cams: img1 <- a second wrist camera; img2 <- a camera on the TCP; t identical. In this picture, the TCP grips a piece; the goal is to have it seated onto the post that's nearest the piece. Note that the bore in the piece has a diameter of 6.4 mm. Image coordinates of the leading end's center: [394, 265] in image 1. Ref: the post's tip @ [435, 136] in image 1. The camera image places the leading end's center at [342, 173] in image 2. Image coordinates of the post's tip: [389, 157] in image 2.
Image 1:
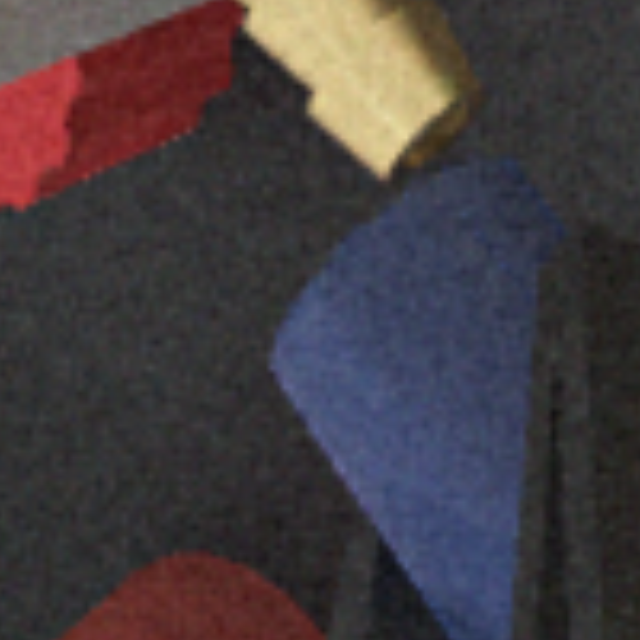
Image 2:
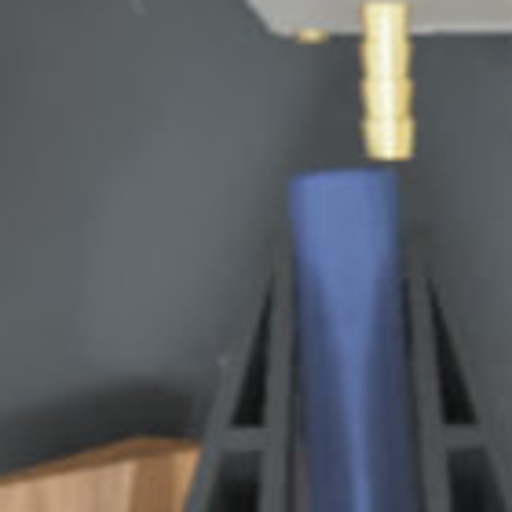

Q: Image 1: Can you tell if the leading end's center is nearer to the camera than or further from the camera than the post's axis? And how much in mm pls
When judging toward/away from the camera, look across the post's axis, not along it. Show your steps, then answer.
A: Image 1: leading end at [394, 265], post at [435, 136]
Image 2: leading end at [342, 173], post at [389, 157]
Let g be the gap along the axis, d the offset away from image 1's camera, and s the offset to the right in image 1
s ≈ -3.9 mm
In image 1 it looks 2.3 mm out along the axis: 0.97 g + 0.25 d = 2.3
In image 2 it looks -5.2 mm across the axis (right is positive): -0.68 d + 0.74 s = -5.2
Solving: g = 1.5 mm, d = 3.4 mm
Final answer: 3.4 mm further
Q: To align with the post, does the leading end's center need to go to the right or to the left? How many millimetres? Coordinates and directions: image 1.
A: 3.9 mm right
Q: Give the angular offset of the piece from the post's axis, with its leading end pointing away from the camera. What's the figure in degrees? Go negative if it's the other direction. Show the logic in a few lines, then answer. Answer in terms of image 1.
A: Leading end at [394, 265]
10 mm back along its center line: [557, 493]
If it were straight, that would be at [569, 492]
The difference has a component of 5.5 px nearer to the camera
At about 5.01 px/mm, that's 5.5 / 5.01 = 1.1 mm
Its rear end leans asin(1.1 / 10) = 6° that way, so its leading end points further from the camera
Final answer: 6
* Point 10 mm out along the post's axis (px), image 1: [612, 360]
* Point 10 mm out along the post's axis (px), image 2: [392, 260]
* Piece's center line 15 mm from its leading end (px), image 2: [351, 333]
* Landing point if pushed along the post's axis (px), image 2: [341, 157]
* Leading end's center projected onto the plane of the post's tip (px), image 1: [369, 232]
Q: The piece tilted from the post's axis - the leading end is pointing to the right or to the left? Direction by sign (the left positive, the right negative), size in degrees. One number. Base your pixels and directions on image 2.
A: 3
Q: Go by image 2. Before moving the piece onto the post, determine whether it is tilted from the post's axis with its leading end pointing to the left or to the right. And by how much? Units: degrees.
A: 3° left
